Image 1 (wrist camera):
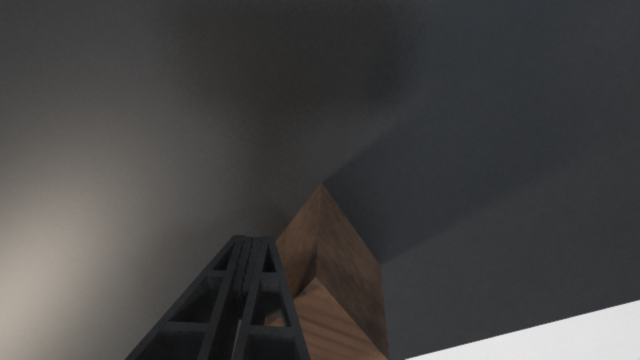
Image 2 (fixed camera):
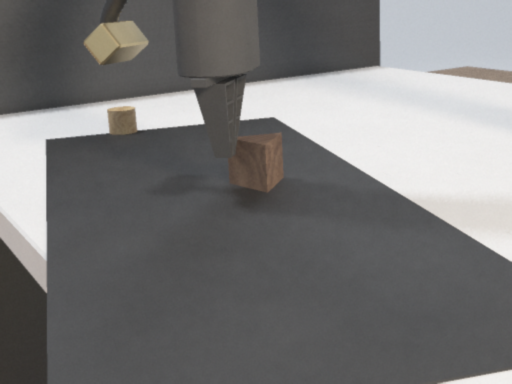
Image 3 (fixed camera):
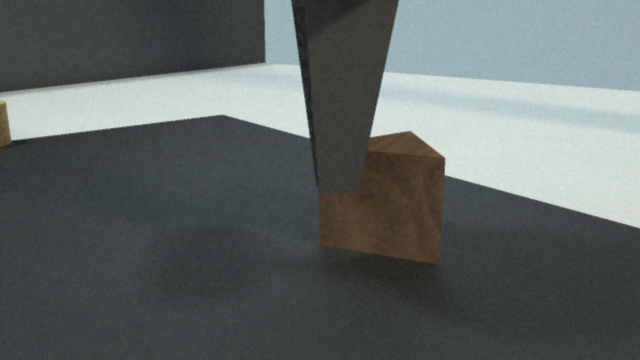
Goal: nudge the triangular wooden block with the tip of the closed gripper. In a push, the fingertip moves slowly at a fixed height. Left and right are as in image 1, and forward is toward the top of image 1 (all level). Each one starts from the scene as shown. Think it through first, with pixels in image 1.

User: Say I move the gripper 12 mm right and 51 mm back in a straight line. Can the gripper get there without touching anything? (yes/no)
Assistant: Path of the gripper's tip: (255, 251) to (306, 355)
Height above the table: 26 mm to 26 mm
After 3 mm, a finger hits the triangular wooden block at (286, 309).
Answer: no

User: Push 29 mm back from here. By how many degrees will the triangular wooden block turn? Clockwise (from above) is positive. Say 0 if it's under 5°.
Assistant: Center of mass: (318, 281)
Path: (255, 251) to (263, 316)
Looking along the push, its line passes 16 mm right of the center of mass.
Pushing on the right turns it counterclockwise.
Answer: -23

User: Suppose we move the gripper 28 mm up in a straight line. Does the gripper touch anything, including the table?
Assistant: Path of the gripper's tip: (255, 251) to (234, 350)
Height above the table: 26 mm to 53 mm
Nothing is in the way.
Answer: No.

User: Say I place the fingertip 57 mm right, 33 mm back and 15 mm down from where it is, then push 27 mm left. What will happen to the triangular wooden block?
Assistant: Center of mass: (318, 281)
Path: (438, 289) to (358, 287)
Looking along the push, its line passes 12 mm left of the center of mass.
Pushing on the left turns it clockwise.
Answer: It slides, and turns clockwise by about 35° (seen from above).

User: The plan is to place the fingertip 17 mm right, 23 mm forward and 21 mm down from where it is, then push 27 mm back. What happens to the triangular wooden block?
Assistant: Center of mass: (318, 281)
Path: (321, 139) to (320, 213)
The line of the push goes through the center of mass.
That leaves almost no lever to turn it.
Answer: It slides along with almost no turn.

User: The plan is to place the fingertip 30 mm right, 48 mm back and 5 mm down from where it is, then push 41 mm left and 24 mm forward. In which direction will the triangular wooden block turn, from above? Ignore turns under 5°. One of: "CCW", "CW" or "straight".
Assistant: Center of mass: (318, 281)
Path: (357, 339) to (230, 291)
Looking along the push, its line passes 16 mm left of the center of mass.
Pushing on the left turns it clockwise.
Answer: CW
